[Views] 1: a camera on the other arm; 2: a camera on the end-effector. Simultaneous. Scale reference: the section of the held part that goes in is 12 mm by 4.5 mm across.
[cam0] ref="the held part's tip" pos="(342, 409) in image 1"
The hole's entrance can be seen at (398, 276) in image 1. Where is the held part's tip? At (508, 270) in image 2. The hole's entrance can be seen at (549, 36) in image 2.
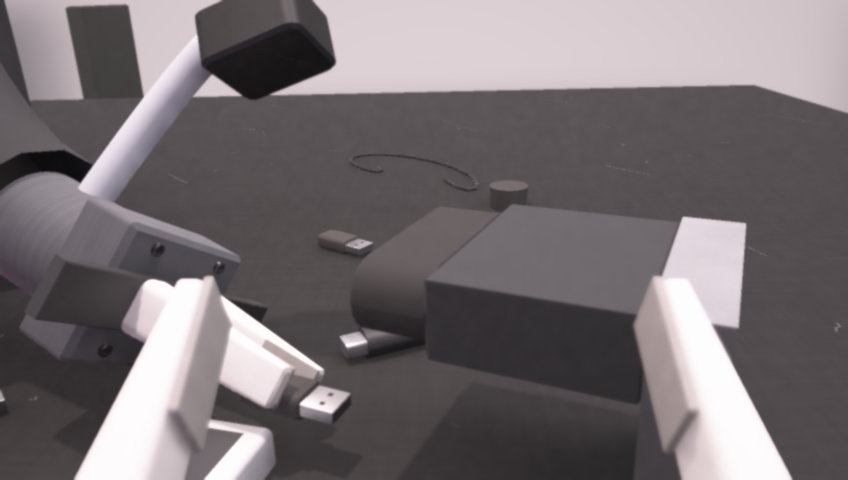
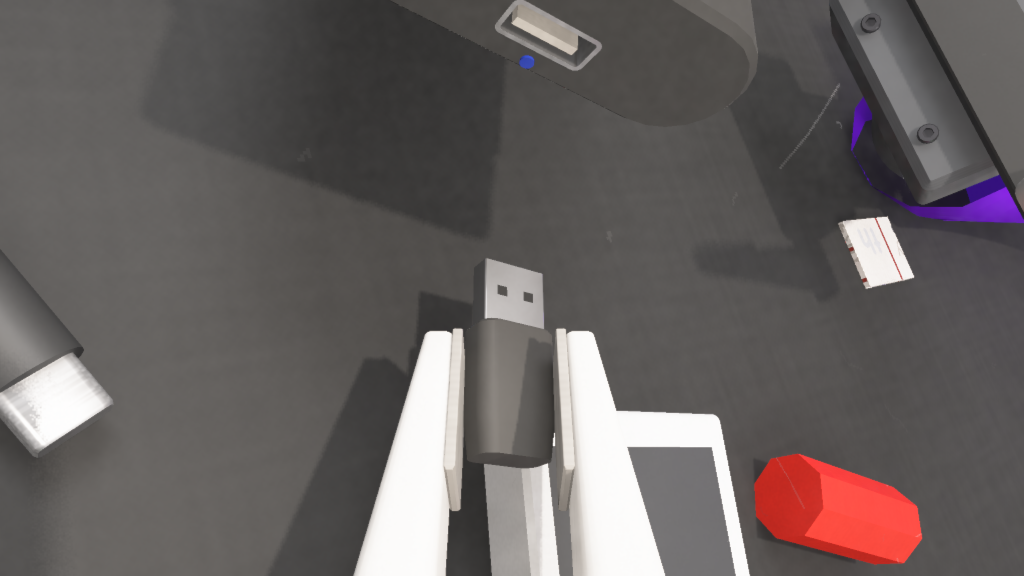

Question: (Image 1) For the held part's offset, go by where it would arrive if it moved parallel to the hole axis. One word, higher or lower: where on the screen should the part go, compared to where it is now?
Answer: higher
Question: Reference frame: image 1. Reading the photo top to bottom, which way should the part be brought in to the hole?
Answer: Toward the top
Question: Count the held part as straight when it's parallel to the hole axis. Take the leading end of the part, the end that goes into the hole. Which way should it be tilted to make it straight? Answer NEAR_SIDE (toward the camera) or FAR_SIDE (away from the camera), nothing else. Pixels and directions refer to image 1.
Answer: NEAR_SIDE
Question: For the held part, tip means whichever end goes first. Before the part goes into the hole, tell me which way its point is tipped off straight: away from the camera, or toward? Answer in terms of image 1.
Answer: Away
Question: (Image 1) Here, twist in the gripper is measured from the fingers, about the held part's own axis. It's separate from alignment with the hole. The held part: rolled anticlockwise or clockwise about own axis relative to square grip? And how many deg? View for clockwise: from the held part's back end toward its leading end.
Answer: 31 degrees clockwise
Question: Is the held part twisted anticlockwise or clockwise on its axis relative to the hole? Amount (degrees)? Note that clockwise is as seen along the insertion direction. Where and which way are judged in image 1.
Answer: 1 degree anticlockwise
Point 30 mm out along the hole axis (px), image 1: (317, 263)
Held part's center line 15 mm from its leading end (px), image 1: (301, 398)
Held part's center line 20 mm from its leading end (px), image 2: (509, 376)
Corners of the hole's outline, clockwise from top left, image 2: (519, 2), (598, 45), (575, 67), (498, 27)
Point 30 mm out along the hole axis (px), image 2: (541, 237)
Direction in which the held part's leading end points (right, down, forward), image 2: [0.00, -0.90, 0.44]
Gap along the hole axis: 0.0116 m
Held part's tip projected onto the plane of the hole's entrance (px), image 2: (511, 214)
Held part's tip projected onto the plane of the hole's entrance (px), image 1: (374, 417)
